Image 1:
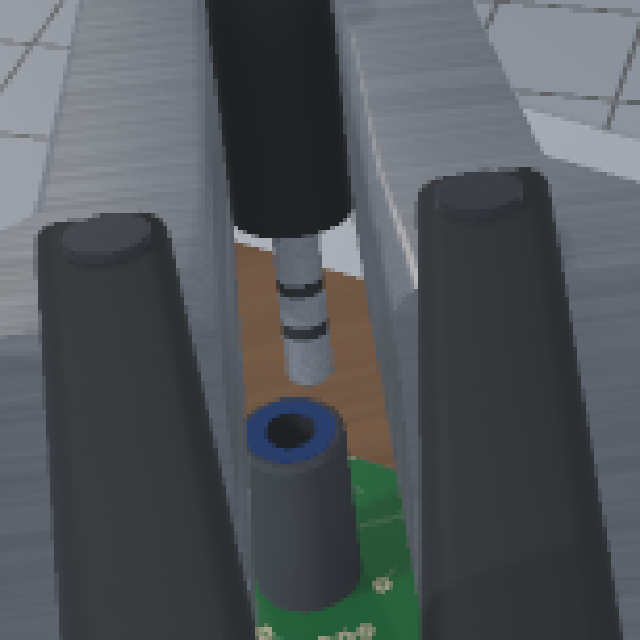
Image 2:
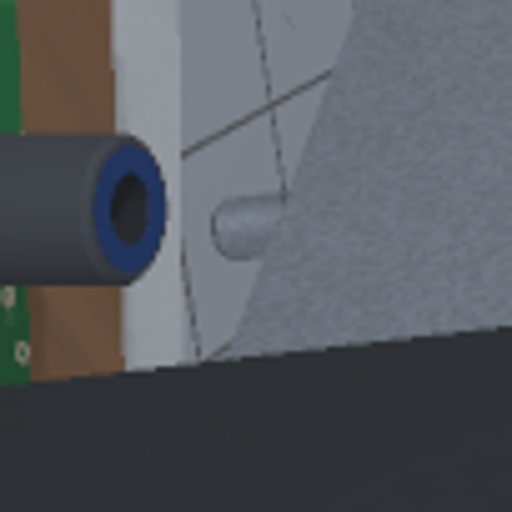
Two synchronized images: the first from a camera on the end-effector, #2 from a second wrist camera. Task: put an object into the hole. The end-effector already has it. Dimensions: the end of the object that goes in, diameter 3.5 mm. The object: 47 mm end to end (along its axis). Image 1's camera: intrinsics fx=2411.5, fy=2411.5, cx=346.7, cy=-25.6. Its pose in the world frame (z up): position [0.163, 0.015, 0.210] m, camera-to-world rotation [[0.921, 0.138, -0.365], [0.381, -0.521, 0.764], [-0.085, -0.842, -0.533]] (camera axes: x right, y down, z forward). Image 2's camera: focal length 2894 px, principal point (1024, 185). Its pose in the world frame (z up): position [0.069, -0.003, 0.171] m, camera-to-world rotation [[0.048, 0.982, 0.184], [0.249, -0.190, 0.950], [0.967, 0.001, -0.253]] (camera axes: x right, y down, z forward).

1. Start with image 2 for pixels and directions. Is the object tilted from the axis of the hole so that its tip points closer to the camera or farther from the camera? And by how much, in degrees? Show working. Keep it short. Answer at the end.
If it were straight, the object would be seen about 60° from end-on
It's seen about 69° from end-on
Its tail end leans 69 - 60 = 9° farther from the camera, so its tip points closer to the camera
=> closer, 9°

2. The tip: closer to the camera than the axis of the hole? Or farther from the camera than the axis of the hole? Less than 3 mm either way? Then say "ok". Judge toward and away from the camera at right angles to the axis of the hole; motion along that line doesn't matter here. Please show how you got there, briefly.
Image 2: tip at (219, 231), hole at (129, 209)
Image 1: tip at (311, 378), hole at (290, 431)
Let g be the gap along the axis, d the offset away from image 2's camera, and s the offset downward in image 2
s ≈ 1.2 mm
In image 2 it looks 4.7 mm out along the axis: 0.85 g + 0.53 d = 4.7
In image 1 it looks 2.1 mm across the axis (right is positive): 0.65 d + 0.76 s = 2.1
Solving: g = 4.4 mm, d = 1.8 mm
=> ok
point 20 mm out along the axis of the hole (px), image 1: (262, 223)
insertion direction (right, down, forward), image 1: [0.09, 0.84, 0.53]
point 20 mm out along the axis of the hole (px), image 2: (466, 210)
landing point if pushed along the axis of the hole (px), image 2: (147, 231)
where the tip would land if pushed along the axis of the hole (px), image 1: (316, 421)

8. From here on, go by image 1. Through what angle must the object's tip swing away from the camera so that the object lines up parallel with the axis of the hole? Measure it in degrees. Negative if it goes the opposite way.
12

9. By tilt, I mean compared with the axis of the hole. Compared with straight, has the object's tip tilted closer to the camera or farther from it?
Closer to the camera.
